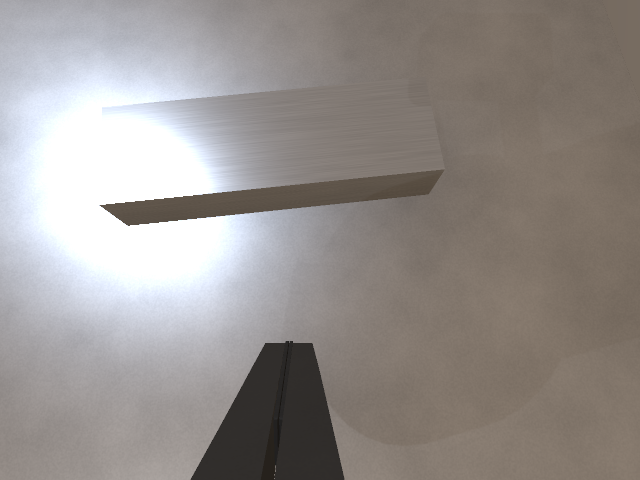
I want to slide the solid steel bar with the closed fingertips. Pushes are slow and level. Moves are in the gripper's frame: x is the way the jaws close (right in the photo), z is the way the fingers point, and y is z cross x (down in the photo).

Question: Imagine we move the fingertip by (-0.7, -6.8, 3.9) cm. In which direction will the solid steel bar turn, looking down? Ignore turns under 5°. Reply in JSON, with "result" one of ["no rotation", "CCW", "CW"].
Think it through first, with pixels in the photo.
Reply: The push goes from (289, 359) to (274, 159).
In the photo, it goes mostly up.
The center of mass is at (273, 152).
The push's line passes through the center of mass.
Pushing up, through the center of mass, slides it with almost no turn.
Answer: {"result": "no rotation"}

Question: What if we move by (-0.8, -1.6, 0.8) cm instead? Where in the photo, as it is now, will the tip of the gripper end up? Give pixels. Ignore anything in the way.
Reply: (267, 306)

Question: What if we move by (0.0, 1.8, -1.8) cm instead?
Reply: (287, 438)

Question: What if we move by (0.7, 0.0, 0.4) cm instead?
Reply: (308, 353)

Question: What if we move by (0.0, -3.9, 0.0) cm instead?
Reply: (287, 253)
